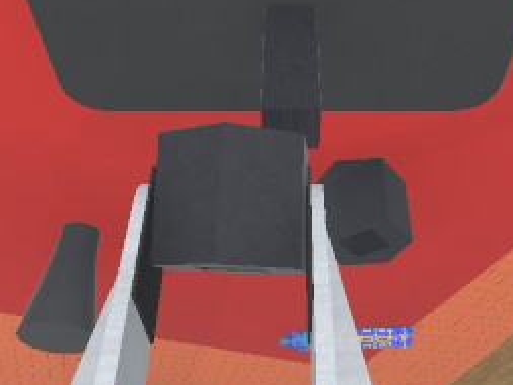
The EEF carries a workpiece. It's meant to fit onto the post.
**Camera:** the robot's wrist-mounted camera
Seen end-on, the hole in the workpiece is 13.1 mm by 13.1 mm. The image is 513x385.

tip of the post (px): (290, 129)
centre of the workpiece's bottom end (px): (237, 142)
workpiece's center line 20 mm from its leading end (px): (232, 245)
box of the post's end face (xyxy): [260, 109, 321, 148]
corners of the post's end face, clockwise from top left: (260, 109), (321, 109), (319, 148), (262, 148)
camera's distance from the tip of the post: 14.3 cm
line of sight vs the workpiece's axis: 77 degrees
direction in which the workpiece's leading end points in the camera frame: [0.03, -0.98, 0.21]
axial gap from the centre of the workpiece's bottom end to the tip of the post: 10 mm
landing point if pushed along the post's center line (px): (239, 104)
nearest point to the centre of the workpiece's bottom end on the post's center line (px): (290, 167)
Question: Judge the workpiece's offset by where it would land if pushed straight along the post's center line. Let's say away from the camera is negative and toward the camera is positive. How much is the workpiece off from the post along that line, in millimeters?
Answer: +7 mm
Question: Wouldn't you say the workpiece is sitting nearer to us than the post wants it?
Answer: Yes
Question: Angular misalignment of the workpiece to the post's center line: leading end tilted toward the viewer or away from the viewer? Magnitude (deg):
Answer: toward, 27 degrees
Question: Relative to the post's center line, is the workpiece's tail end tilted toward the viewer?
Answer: no
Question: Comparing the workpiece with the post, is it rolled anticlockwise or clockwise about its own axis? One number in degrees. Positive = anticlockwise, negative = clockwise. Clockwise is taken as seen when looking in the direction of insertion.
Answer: 4
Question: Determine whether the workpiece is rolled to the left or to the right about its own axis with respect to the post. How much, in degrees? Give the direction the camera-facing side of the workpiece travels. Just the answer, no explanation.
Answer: left, 4 degrees
